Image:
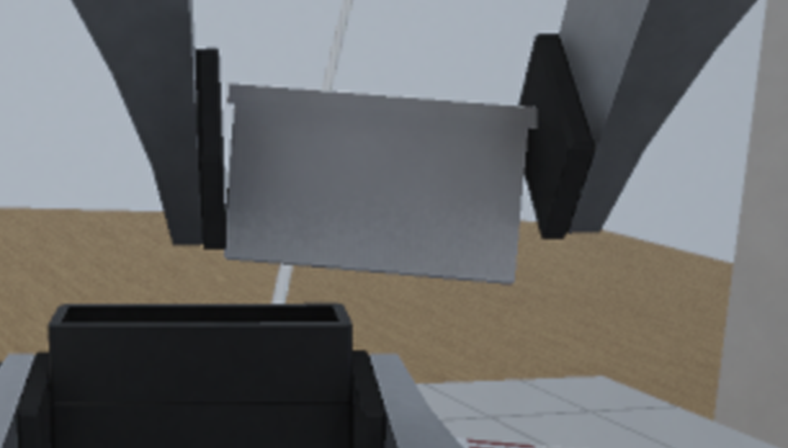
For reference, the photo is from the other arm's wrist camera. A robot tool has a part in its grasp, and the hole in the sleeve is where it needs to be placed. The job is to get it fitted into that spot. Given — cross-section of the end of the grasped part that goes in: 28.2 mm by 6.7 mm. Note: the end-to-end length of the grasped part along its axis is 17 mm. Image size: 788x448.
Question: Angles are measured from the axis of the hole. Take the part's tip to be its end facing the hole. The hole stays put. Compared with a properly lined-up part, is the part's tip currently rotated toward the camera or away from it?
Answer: The tip is rotated 2° toward the camera.
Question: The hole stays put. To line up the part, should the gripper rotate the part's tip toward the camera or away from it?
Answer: Rotate the tip 2° away from the camera.
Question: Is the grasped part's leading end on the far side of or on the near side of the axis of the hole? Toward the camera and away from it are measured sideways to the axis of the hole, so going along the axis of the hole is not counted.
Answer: Near side
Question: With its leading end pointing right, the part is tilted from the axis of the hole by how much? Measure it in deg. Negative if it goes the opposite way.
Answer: -6
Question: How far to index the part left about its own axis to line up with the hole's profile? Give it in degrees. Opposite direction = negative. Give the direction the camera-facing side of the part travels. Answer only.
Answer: 0
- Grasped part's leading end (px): (363, 266)
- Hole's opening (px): (199, 314)
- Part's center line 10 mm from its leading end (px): (371, 167)
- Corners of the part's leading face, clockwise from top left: (222, 249), (497, 273), (514, 285), (223, 259)
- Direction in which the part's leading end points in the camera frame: [-0.08, 1.00, 0.03]
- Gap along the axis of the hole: 6 mm
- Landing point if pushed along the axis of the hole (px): (363, 327)
